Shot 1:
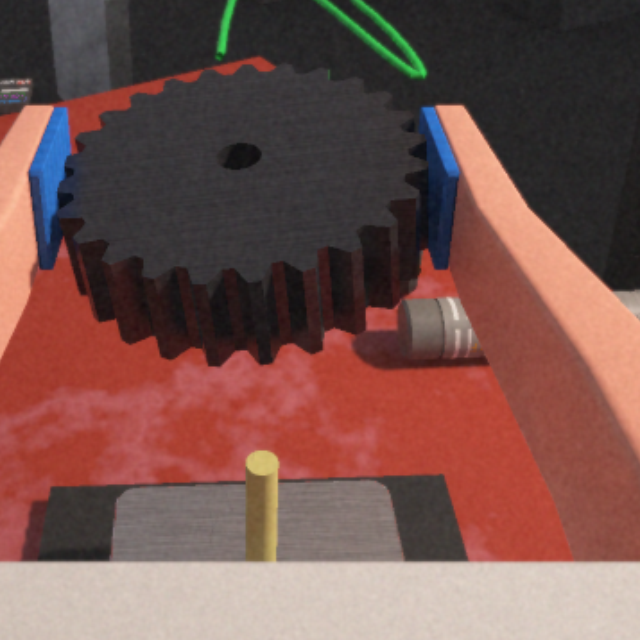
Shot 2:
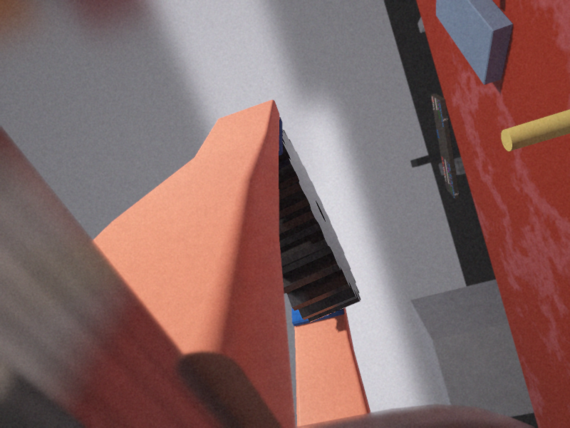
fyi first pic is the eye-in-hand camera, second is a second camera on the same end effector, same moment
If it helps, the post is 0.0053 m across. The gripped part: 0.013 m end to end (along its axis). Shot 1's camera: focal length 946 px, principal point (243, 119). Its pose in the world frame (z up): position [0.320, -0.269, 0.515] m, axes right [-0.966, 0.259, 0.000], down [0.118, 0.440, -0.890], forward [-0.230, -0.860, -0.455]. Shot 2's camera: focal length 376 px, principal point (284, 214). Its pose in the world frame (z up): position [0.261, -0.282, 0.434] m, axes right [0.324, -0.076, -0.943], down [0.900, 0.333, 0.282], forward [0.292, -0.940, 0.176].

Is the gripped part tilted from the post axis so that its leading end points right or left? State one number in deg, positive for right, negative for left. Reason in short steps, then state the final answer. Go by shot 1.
Leading end at (249, 232)
10 mm back along its center line: (241, 174)
If it were straight, that would be at (249, 170)
The difference has a component of 8.1 px left
At about 7.51 px/mm, that's 8.1 / 7.51 = 1.1 mm
Its tail end leans asin(1.1 / 10) = 6° that way, so its leading end points right
Answer: 6

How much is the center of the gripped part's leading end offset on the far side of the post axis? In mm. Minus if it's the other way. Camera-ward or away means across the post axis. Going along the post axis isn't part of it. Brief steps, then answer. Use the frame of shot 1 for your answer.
Shot 1: leading end at (249, 232), post at (262, 462)
Shot 2: leading end at (320, 211), post at (506, 140)
Let g be the gap along the axis, d the offset away from shot 1's camera, and s the offset to the right in shot 1
s ≈ -2.2 mm
In shot 1 it looks 29.9 mm out along the axis: 0.68 g + 0.73 d + 0.01 s = 29.9
In shot 2 it looks 43.4 mm out along the axis: 0.93 g + 0.31 d - 0.2 s = 43.4
Solving: g = 47.2 mm, d = -3.0 mm
Answer: -3.0

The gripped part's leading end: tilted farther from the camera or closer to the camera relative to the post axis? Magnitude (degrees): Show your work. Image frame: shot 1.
Leading end at (249, 232)
10 mm back along its center line: (241, 174)
If it were straight, that would be at (249, 170)
The difference has a component of 3.7 px closer to the camera
At about 3.79 px/mm, that's 3.7 / 3.79 = 1.0 mm
Its tail end leans asin(1.0 / 10) = 6° that way, so its leading end points farther from the camera
Answer: 6° farther

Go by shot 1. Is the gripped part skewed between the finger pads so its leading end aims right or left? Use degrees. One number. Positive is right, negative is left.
6

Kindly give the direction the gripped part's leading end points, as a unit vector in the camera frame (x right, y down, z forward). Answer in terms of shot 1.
[0.11, 0.84, 0.54]

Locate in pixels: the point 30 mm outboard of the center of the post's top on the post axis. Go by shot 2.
(382, 178)

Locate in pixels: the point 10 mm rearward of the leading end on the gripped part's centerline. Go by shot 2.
(285, 227)

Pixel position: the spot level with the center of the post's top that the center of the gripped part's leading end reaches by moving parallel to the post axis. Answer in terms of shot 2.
(513, 154)

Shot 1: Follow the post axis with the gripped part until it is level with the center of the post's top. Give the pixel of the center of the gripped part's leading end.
(248, 477)

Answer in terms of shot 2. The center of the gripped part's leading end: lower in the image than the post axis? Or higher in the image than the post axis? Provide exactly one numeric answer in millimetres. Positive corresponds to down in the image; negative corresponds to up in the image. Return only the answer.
3.6

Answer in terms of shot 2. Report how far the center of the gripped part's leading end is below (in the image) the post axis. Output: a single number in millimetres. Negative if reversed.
3.6

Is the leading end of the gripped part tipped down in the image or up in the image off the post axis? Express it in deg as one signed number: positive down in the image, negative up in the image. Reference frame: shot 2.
-8
